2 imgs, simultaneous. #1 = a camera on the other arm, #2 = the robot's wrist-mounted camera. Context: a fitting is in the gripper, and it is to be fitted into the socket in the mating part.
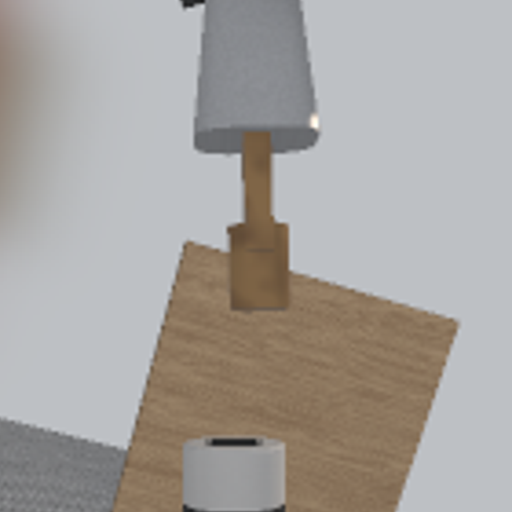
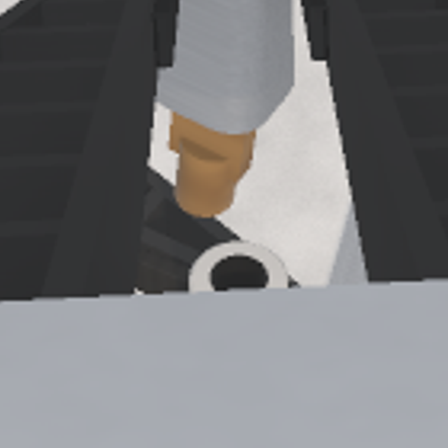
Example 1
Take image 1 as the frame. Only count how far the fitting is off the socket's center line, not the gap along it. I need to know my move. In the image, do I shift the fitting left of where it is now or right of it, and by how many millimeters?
Left of it, 3 mm
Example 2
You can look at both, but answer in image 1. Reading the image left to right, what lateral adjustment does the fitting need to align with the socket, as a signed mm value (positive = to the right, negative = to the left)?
-3 mm
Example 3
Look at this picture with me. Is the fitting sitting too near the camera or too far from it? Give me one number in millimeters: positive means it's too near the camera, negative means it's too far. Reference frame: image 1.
+3 mm
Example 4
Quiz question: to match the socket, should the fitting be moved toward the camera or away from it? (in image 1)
Away from it
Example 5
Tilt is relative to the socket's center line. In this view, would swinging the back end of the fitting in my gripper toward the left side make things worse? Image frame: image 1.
Yes
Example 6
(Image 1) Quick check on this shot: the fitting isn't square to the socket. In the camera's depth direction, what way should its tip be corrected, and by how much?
Away from the camera, 5°
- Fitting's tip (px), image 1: [260, 309]
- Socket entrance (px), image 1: [234, 442]
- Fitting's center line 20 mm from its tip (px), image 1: [255, 127]
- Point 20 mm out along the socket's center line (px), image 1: [234, 269]
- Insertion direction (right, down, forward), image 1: [0.00, 0.98, 0.20]
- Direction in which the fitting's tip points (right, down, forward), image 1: [0.03, 0.99, 0.12]
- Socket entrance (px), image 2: [239, 277]
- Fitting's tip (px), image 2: [204, 195]
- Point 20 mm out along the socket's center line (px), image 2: [241, 162]
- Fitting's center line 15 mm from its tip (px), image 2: [216, 102]
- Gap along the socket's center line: 16 mm
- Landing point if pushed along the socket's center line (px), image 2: [203, 283]
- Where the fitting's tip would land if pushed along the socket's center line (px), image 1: [259, 446]
